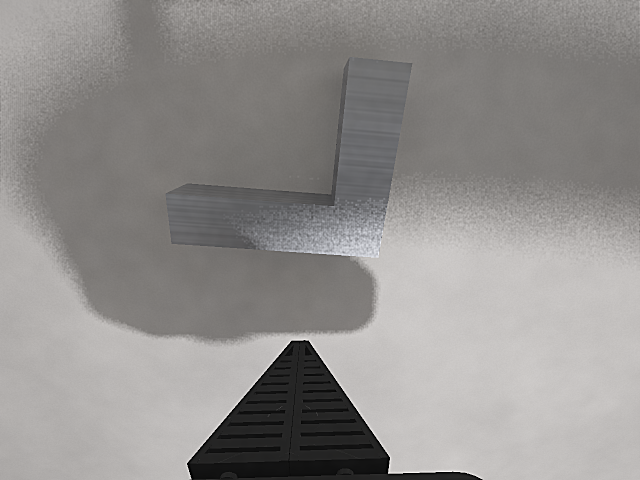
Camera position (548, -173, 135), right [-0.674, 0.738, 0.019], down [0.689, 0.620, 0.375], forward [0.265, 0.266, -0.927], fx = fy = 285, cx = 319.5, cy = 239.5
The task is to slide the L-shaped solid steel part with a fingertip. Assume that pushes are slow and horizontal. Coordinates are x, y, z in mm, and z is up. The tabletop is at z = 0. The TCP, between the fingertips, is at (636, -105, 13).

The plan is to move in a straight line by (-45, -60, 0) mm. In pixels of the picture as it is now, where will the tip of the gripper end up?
(263, 215)

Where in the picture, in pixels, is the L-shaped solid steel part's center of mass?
(309, 191)

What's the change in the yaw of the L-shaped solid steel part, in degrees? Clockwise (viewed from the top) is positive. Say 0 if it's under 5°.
14
